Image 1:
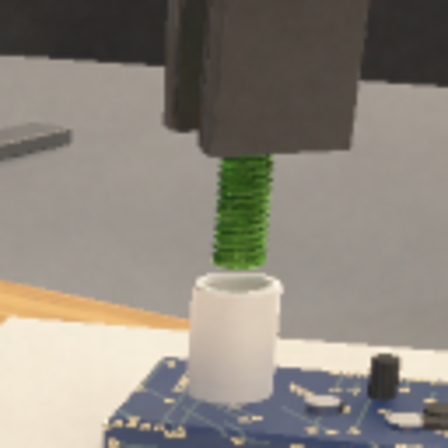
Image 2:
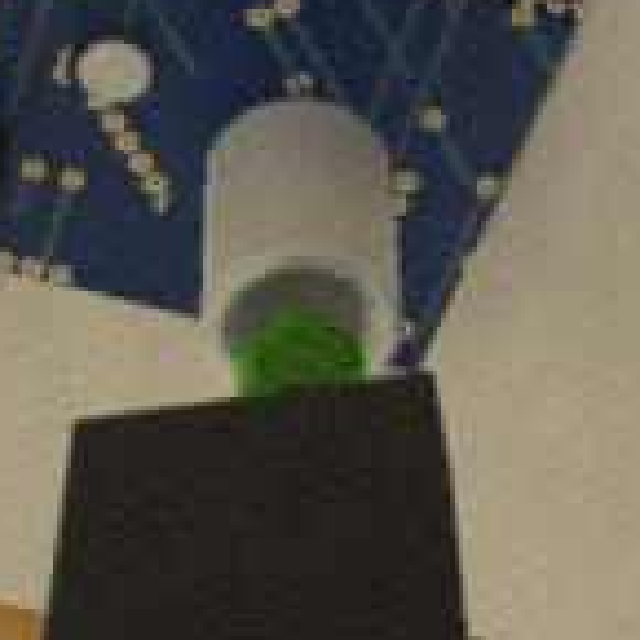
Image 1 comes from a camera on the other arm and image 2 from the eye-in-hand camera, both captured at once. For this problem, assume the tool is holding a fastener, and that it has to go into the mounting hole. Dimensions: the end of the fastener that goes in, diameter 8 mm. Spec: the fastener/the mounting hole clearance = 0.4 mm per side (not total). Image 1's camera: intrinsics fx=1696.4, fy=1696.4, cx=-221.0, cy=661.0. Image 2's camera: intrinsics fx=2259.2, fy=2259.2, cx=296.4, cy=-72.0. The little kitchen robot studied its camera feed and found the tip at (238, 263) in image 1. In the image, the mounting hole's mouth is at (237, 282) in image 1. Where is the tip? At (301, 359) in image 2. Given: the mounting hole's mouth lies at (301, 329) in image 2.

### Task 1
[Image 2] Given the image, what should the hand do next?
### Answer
It's lined up and straight, so guide it straight in.
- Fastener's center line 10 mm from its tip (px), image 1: (243, 194)
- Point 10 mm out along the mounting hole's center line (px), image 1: (242, 214)
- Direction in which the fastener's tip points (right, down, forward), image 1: [0.05, 0.89, 0.45]
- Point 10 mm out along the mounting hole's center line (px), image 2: (303, 438)
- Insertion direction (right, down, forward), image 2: [-0.01, -0.49, 0.87]
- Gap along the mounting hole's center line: 3 mm
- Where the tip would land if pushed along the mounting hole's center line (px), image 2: (301, 329)
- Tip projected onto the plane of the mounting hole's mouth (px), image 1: (237, 282)
